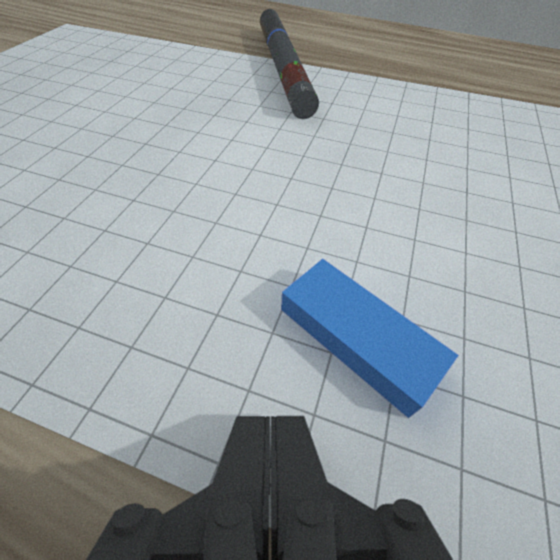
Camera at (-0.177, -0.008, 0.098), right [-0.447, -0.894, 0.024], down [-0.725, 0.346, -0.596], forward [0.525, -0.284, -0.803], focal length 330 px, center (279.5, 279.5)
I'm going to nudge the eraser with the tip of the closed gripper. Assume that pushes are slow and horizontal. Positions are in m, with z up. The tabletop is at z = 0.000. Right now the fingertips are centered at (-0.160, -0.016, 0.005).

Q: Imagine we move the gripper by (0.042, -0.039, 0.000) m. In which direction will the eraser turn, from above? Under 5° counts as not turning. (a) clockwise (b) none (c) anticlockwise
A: a

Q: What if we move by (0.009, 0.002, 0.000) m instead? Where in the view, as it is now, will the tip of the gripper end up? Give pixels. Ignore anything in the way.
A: (248, 406)
